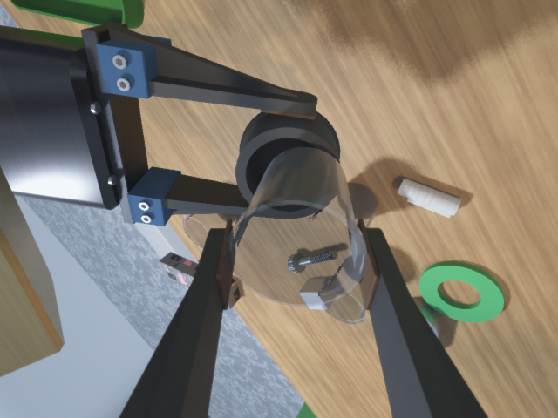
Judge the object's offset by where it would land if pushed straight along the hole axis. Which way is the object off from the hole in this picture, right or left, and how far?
Right, 6.9 mm
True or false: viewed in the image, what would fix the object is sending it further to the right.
False
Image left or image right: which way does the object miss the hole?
Image right
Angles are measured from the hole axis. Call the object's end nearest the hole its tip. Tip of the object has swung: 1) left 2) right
2
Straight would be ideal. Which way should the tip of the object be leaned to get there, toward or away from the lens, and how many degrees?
Toward the lens, 4°
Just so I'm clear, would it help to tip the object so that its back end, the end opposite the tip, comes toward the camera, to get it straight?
No
